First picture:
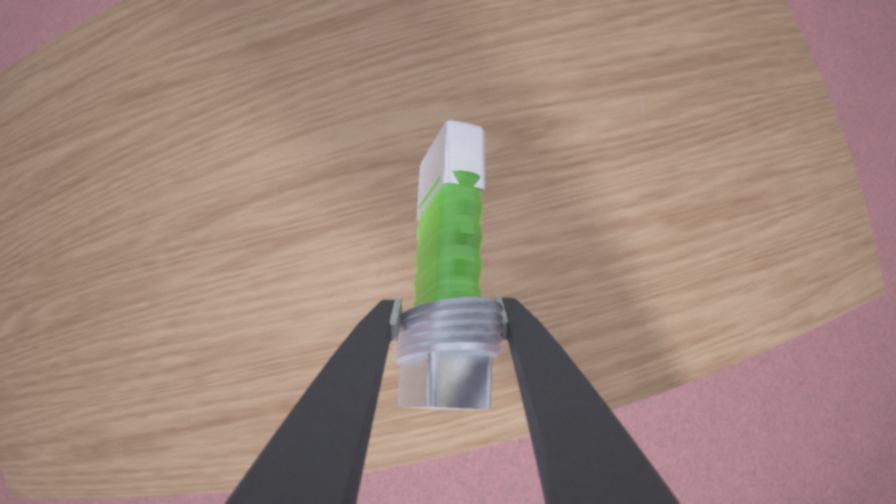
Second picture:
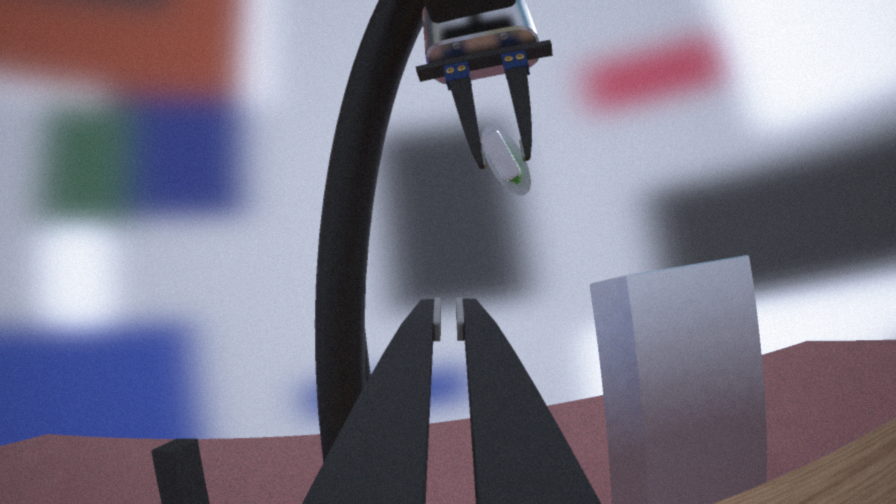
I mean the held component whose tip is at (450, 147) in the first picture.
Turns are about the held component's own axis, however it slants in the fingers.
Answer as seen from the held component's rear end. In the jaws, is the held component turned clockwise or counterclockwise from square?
Clockwise
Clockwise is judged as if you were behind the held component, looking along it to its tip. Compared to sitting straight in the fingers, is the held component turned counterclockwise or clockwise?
Clockwise
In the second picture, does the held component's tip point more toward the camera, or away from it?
Toward
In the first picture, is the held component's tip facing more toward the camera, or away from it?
Away
